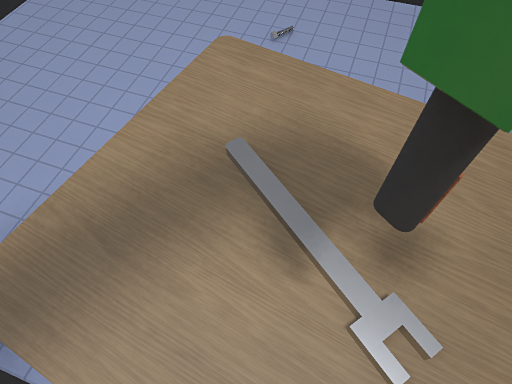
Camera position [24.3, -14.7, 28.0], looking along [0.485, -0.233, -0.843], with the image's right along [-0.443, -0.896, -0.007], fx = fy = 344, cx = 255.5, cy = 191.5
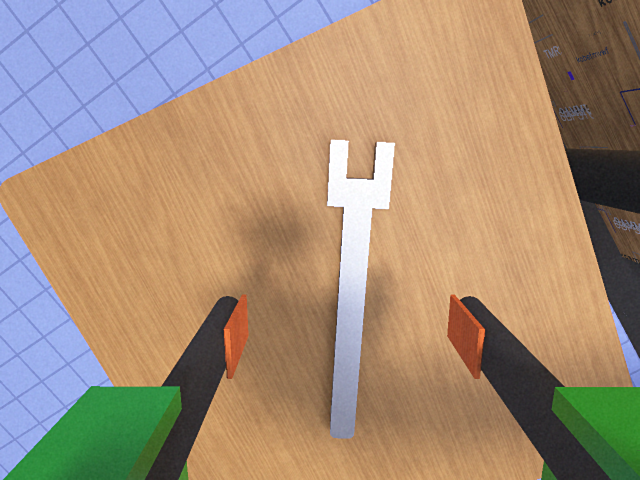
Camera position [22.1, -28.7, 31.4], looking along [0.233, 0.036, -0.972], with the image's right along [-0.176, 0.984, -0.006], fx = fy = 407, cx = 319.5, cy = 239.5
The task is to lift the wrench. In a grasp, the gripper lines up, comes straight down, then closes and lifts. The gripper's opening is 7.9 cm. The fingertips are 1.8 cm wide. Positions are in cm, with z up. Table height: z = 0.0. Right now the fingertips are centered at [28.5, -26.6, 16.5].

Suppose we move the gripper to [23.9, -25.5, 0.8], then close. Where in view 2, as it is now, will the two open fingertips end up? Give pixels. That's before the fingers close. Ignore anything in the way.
[307, 174] and [413, 174]

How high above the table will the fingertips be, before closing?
0.8 cm

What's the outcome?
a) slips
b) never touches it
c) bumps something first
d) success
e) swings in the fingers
e

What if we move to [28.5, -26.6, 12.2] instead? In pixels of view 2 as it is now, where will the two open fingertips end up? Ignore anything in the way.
[263, 279] and [422, 279]

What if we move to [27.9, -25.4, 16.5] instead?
[279, 307] and [481, 307]

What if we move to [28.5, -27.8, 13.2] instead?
[233, 282] and [400, 282]

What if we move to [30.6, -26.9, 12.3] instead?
[249, 317] and [405, 317]

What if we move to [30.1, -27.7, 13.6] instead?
[229, 316] and [397, 316]

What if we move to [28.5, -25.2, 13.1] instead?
[288, 290] and [454, 290]

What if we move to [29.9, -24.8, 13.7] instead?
[290, 324] and [458, 324]
